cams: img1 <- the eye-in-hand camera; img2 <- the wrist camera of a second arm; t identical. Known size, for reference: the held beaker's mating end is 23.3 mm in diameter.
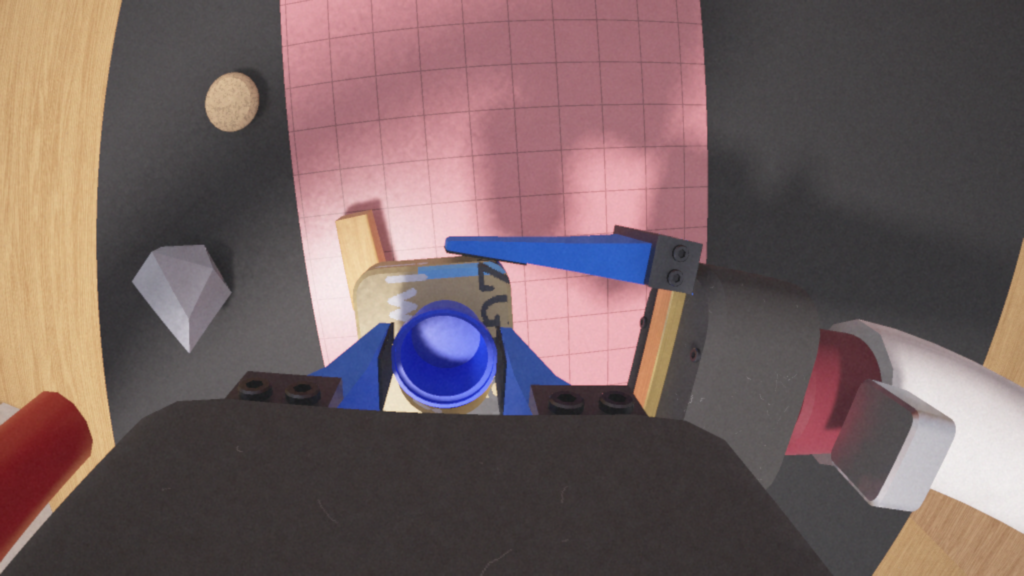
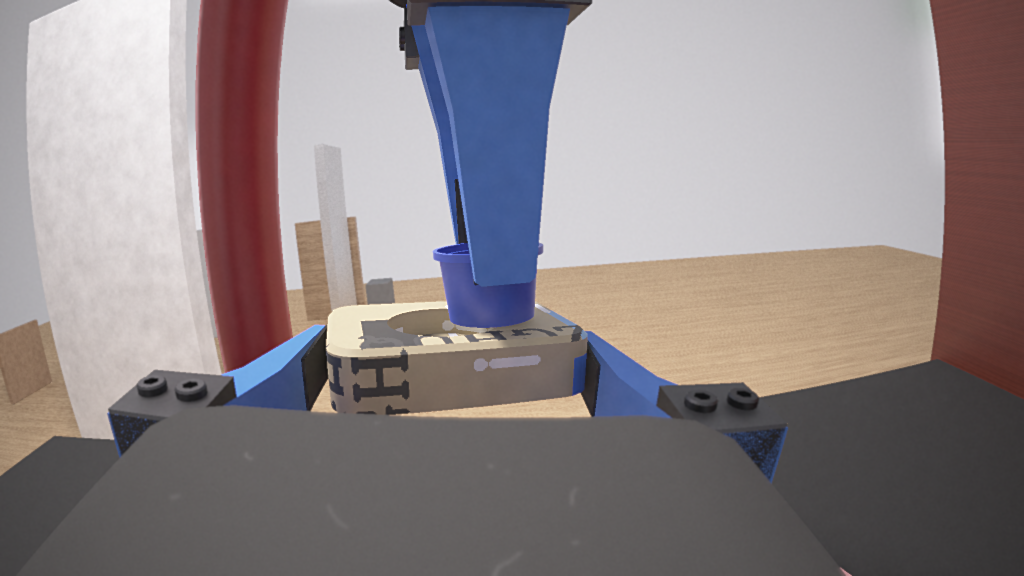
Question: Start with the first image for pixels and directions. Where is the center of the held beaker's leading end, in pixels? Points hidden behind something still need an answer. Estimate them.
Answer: (445, 335)
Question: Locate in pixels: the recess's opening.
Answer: (444, 374)
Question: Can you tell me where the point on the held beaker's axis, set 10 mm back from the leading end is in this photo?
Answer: (444, 347)
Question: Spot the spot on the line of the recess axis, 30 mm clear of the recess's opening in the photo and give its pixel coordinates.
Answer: (441, 414)
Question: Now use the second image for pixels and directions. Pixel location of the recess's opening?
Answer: (443, 321)
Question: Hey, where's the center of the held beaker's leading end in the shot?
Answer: (492, 316)
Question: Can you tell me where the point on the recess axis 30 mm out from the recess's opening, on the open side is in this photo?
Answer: (443, 210)
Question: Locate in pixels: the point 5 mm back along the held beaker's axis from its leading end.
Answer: (490, 298)
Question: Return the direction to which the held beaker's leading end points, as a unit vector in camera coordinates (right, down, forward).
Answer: [0.05, 0.98, 0.20]
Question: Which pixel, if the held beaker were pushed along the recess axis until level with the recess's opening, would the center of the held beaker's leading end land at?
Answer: (492, 319)
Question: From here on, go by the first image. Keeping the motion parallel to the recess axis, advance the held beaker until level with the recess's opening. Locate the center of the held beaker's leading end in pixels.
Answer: (445, 334)
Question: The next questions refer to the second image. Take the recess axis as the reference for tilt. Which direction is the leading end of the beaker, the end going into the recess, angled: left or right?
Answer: right
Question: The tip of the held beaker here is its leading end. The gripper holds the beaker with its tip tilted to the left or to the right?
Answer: The tip is tilted to the right.
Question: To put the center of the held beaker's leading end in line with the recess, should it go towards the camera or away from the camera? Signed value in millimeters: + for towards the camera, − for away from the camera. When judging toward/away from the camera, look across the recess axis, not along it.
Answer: +1.7
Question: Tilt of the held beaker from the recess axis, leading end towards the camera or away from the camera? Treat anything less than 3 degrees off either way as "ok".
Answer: ok
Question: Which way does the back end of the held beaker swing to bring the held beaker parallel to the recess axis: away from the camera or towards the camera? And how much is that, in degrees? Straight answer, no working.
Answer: 1 degree away
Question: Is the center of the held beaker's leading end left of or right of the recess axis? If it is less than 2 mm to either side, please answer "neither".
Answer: right
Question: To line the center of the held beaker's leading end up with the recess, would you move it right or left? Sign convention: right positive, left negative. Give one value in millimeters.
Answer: -13.3
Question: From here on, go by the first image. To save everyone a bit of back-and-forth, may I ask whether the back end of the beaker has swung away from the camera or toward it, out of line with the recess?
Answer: Away
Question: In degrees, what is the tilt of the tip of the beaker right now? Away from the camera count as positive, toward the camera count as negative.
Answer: -4°
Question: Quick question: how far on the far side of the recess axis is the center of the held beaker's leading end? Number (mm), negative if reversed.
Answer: -13.3
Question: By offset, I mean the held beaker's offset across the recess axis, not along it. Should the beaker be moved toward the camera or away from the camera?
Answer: away from the camera
